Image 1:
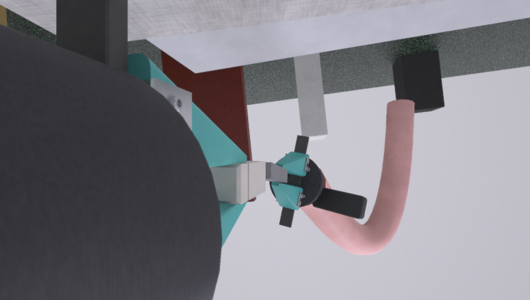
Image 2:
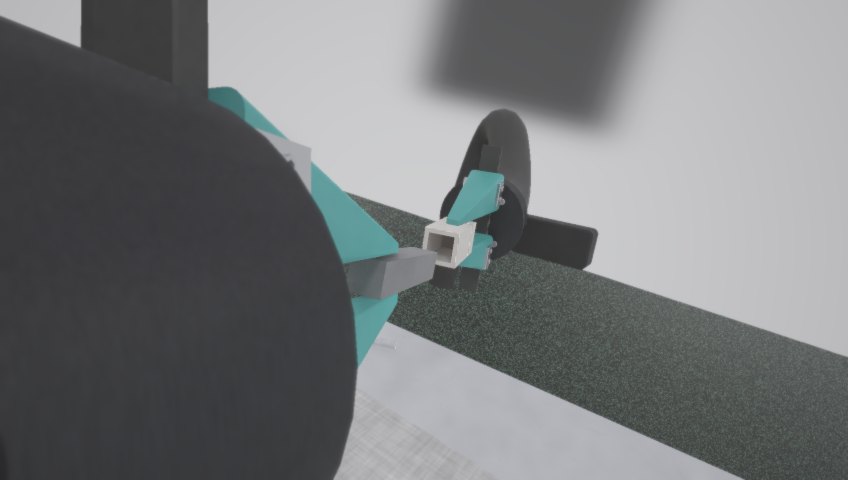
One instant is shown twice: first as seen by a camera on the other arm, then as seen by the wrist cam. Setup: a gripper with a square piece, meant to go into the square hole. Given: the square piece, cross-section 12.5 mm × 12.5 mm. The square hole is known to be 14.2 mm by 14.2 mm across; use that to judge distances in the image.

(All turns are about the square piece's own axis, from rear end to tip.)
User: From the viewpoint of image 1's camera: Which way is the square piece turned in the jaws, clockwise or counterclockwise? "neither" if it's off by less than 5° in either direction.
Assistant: counterclockwise
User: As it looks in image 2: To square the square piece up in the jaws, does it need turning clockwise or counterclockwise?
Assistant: counterclockwise
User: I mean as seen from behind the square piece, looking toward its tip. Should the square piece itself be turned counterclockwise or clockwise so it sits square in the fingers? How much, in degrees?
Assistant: counterclockwise, 11°
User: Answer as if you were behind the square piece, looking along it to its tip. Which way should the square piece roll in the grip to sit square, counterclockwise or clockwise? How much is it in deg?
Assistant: counterclockwise, 11°
